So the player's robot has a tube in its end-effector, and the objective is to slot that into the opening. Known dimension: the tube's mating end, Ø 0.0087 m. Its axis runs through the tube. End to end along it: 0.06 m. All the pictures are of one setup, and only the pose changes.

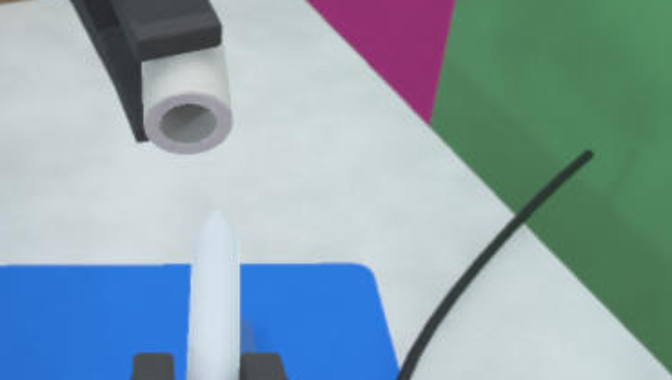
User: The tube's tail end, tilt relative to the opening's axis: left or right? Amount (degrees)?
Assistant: left, 5°
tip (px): (216, 214)
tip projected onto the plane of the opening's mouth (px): (207, 124)

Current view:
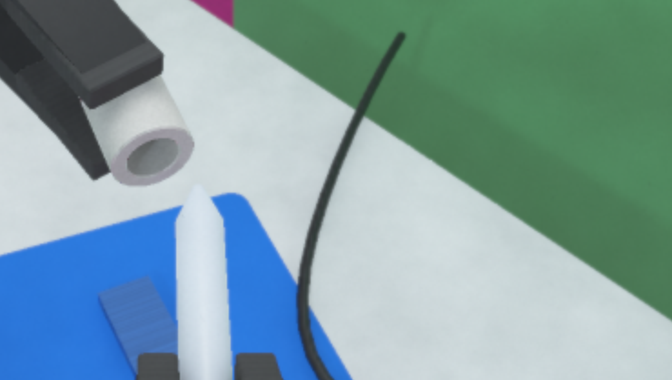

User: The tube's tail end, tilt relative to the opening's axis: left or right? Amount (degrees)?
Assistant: left, 19°

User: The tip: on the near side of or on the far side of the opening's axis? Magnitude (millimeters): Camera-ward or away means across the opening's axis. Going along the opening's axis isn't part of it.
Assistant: near side, 14 mm
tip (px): (198, 188)
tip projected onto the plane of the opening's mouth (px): (159, 108)

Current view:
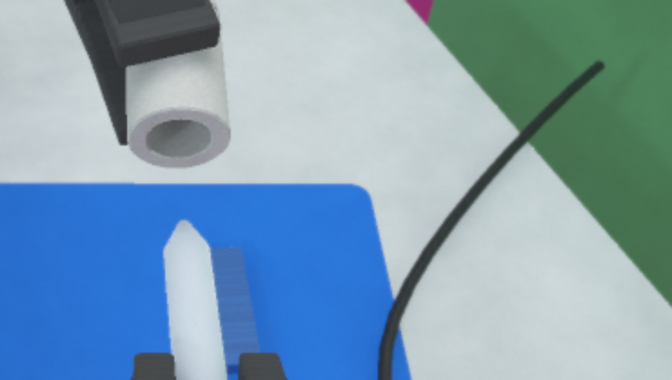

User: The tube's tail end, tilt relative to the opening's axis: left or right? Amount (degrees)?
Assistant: right, 2°

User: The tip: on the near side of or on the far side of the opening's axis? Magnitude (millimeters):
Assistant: far side, 20 mm
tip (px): (183, 224)
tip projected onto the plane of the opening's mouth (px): (182, 199)

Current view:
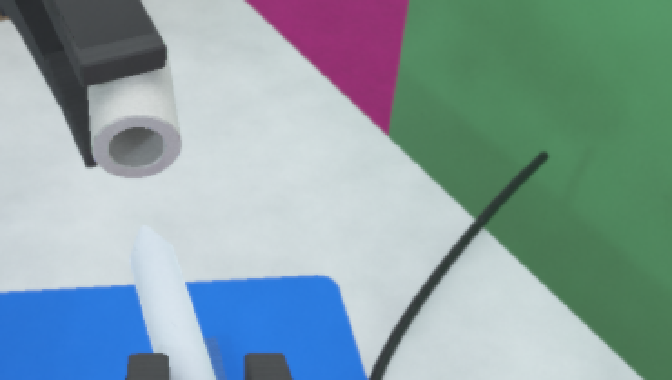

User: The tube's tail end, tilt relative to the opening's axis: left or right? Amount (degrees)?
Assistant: right, 7°

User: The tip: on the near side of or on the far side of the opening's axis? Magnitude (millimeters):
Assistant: far side, 2 mm
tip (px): (144, 230)
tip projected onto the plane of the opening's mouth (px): (136, 154)
